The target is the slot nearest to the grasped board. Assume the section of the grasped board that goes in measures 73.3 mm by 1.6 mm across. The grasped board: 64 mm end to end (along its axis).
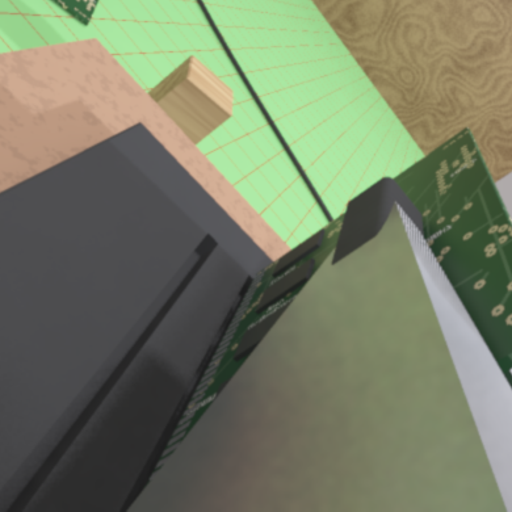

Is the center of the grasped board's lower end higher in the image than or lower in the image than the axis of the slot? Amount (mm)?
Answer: higher, 0.5 mm
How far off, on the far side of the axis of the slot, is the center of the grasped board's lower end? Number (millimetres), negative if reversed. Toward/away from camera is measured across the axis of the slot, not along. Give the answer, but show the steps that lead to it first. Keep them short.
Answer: Leading end at [205, 378], slot at [197, 387]
Gap along the axis ≈ 1.4 mm
Pushed straight in, it lands at [200, 382]
Its miss has a component of 4.9 px to the far side
Scale that way ≈ 4.04 px/mm
Offset = 4.9 / 4.04 = 1.2 mm
Answer: +1.2
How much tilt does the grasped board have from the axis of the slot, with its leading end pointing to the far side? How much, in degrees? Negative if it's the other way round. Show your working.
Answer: If it were straight, the grasped board would be seen about 50° from end-on
It's seen about 50° from end-on
Its back end leans 50 - 50 = 0°
Answer: 0
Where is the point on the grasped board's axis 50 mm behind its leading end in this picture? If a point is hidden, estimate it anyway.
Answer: [424, 235]
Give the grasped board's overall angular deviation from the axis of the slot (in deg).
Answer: 0 deg
